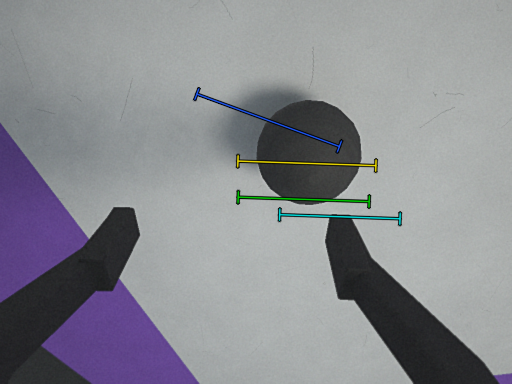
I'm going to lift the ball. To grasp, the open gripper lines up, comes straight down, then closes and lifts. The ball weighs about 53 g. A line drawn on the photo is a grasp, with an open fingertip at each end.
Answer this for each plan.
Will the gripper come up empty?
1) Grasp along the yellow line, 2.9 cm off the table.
No.
